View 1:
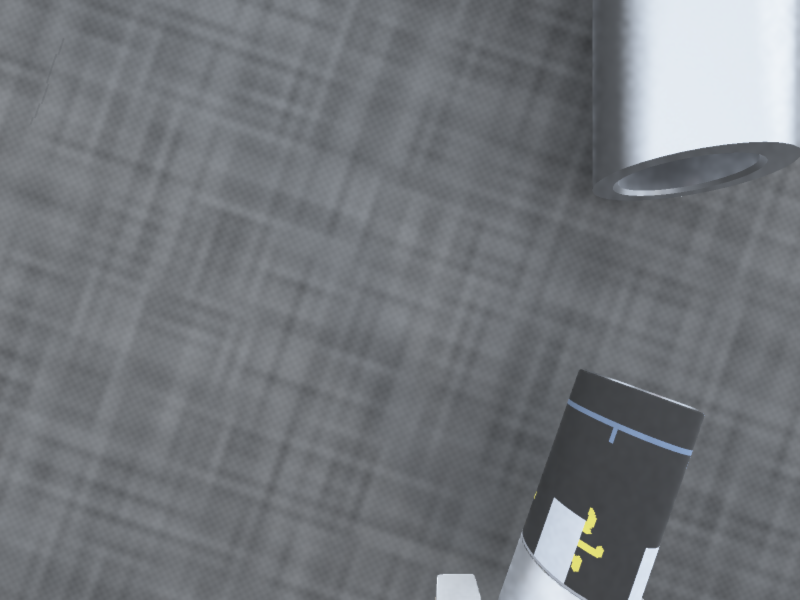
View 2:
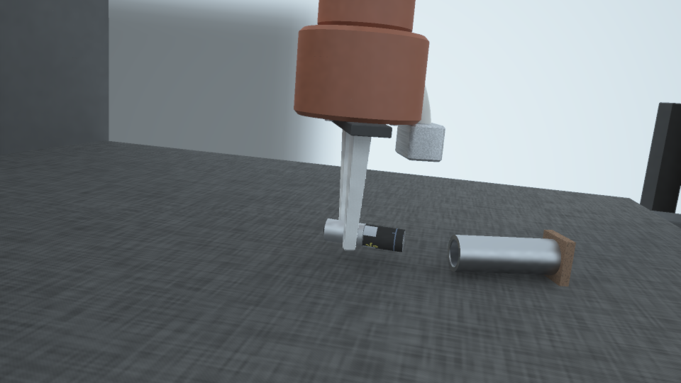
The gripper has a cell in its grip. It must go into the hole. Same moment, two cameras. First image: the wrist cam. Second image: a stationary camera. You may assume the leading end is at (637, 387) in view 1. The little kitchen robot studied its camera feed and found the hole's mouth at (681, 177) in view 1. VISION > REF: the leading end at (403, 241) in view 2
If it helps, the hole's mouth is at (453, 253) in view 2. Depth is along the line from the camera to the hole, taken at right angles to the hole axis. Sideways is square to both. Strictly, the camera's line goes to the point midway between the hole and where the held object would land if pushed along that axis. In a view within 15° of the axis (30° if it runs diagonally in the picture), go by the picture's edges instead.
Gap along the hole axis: 29.7 mm
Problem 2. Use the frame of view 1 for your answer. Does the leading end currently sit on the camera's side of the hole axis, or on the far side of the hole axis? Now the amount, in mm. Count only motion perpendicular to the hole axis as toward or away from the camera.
8.5 mm to the camera's side
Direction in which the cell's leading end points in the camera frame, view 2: [0.97, 0.13, -0.20]
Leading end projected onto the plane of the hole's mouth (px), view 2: (449, 242)
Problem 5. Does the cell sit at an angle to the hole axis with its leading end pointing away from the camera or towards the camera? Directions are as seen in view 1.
Away
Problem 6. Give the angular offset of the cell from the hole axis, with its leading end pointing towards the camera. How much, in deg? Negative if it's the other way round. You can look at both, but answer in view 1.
-13
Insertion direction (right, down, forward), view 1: [0.00, -1.00, 0.00]
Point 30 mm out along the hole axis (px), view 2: (406, 251)
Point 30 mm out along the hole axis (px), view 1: (681, 383)
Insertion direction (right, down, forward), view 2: [0.99, 0.05, 0.14]
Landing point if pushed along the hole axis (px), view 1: (637, 167)
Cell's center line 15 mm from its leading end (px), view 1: (600, 492)
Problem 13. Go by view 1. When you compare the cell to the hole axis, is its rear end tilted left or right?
Left
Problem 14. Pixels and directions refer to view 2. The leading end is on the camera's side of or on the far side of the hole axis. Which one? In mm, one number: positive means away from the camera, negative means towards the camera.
7.6
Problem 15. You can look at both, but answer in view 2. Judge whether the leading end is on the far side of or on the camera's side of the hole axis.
Far side
